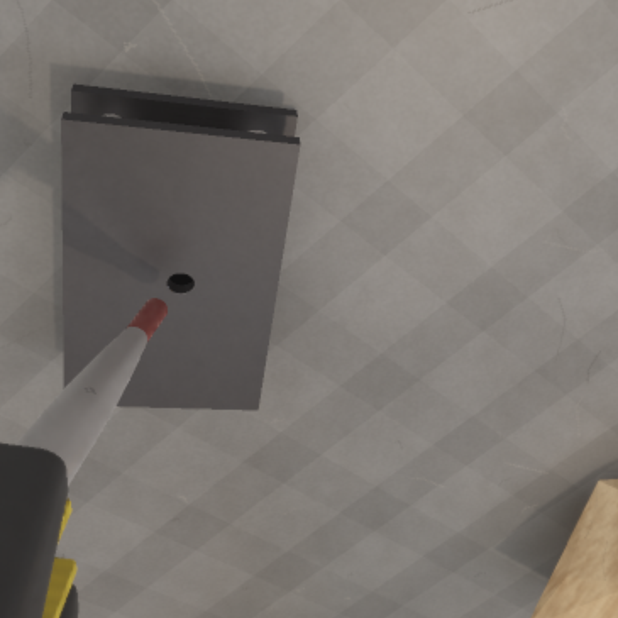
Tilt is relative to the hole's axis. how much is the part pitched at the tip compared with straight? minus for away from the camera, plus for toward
-8°
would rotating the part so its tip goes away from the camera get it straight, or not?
no
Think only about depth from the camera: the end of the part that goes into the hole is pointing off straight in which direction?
Away from the camera
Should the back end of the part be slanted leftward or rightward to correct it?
It should be slanted rightward.
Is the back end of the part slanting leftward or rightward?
It slants leftward.
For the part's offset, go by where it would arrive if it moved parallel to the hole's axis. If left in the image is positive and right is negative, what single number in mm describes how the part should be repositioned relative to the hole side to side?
-3.1 mm
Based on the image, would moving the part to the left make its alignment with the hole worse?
Yes
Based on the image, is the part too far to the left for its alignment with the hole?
Yes
